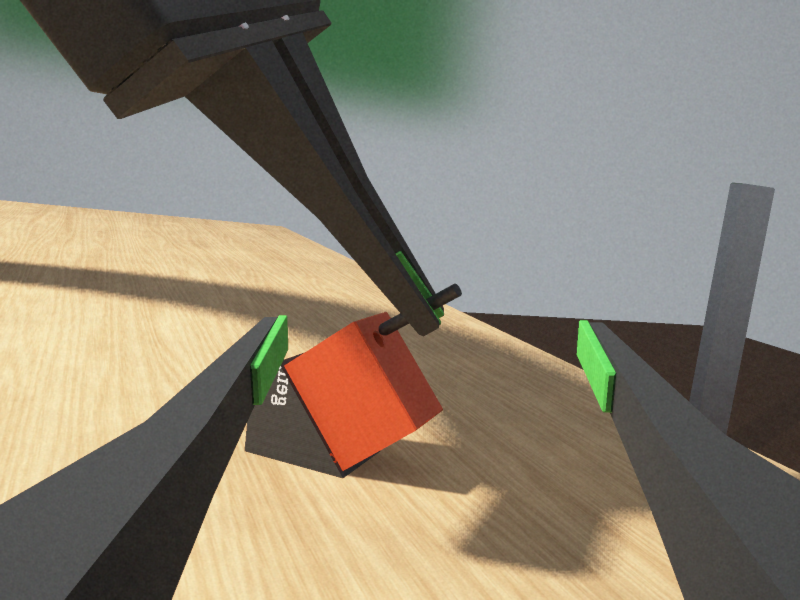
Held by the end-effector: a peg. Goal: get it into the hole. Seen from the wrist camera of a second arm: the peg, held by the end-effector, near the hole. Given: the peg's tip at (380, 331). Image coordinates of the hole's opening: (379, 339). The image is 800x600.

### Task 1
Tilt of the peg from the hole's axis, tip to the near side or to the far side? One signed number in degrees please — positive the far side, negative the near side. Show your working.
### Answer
Tip at (380, 331)
30 mm back along its center line: (451, 293)
If it were straight, that would be at (453, 286)
The difference has a component of 4.6 px to the near side
At about 0.97 px/mm, that's 4.6 / 0.97 = 4.7 mm
Its tail end leans asin(4.7 / 30) = 9° that way, so its tip points to the far side
Final answer: 9
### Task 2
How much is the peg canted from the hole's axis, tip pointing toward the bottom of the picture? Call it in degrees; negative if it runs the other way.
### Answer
-3
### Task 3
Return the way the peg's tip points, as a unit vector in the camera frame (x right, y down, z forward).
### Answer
[-0.75, 0.42, 0.51]
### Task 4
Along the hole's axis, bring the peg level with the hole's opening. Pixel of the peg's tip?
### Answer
(375, 334)
